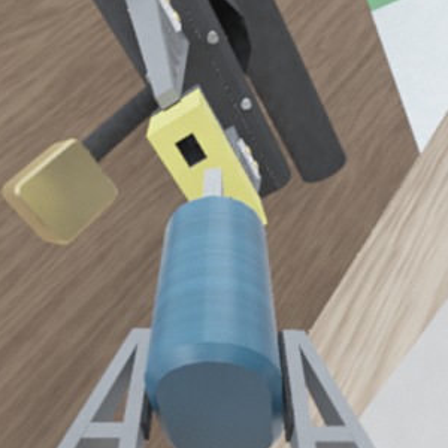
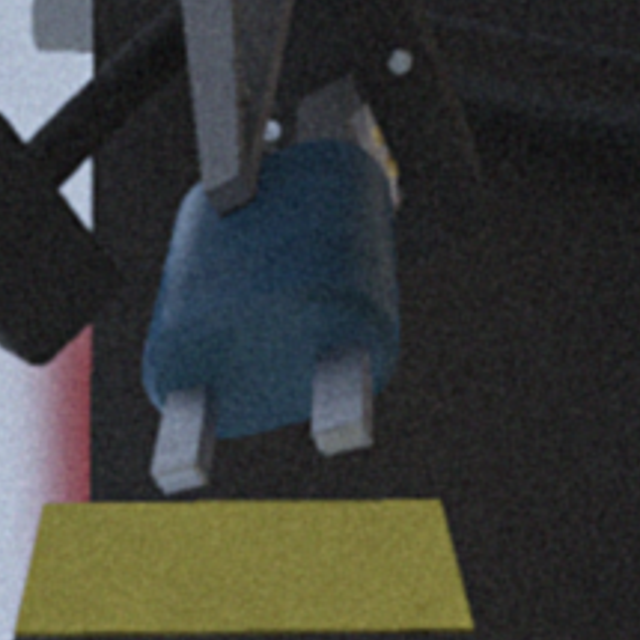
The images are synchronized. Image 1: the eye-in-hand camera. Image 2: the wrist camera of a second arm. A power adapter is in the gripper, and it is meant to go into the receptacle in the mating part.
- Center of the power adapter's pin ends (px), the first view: [219, 216]
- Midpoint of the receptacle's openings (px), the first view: [210, 182]
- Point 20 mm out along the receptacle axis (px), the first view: [213, 213]
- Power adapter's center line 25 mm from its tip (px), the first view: [218, 281]
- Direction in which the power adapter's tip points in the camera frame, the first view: [0.02, -0.69, 0.73]
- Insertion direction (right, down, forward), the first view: [-0.04, -0.58, 0.81]
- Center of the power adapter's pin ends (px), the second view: [257, 461]
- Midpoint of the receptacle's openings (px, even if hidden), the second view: [241, 560]
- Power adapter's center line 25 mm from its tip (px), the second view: [270, 338]
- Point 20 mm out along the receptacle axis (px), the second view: [240, 449]
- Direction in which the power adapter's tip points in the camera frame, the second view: [-0.08, 0.76, -0.64]
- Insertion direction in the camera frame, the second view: [0.01, 0.68, -0.73]
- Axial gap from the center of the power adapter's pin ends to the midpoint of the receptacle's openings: 18.2 mm
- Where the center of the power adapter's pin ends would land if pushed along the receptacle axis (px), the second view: [261, 563]
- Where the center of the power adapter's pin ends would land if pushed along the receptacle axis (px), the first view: [216, 187]
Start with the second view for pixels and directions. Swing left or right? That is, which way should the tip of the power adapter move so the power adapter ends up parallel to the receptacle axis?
Right
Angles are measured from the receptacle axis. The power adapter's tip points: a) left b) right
a
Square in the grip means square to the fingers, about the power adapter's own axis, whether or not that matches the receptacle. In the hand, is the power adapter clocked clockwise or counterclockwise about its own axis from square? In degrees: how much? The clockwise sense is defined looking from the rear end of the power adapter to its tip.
Counterclockwise, 7°
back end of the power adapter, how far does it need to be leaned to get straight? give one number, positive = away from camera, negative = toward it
+7°
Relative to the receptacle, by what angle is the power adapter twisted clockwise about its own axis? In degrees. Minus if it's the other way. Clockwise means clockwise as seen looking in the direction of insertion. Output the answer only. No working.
23
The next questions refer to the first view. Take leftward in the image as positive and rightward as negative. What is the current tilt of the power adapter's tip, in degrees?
-4°
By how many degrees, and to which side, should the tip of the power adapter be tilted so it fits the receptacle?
4° to the left
